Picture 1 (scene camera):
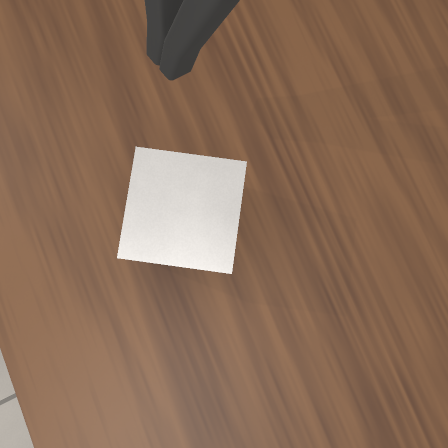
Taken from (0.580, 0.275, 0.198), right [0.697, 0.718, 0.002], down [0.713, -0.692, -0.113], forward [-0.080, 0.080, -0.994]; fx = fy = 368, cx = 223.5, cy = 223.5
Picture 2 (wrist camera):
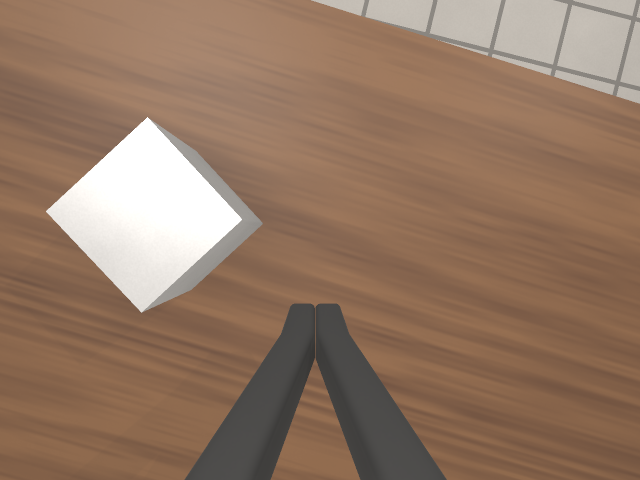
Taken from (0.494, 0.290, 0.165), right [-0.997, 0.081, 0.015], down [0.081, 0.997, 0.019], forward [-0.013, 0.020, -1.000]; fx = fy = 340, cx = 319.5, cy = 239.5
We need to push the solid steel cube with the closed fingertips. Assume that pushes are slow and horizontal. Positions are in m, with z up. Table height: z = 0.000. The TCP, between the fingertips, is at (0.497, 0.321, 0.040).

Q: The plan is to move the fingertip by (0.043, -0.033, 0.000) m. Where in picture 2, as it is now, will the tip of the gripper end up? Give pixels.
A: (191, 240)

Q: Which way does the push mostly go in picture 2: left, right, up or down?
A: left

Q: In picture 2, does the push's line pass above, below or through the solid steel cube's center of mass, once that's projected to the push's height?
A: Through it

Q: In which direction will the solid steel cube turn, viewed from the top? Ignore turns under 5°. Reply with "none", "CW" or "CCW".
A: none

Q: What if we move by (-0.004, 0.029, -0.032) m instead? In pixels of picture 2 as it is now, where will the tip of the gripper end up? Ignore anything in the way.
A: (328, 363)

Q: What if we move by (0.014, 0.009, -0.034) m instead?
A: (286, 322)

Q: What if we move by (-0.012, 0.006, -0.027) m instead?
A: (341, 316)

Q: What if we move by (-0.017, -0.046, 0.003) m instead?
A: (352, 189)

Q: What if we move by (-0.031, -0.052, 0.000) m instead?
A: (387, 172)

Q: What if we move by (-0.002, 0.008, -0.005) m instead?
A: (321, 335)

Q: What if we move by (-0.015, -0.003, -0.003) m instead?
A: (354, 306)
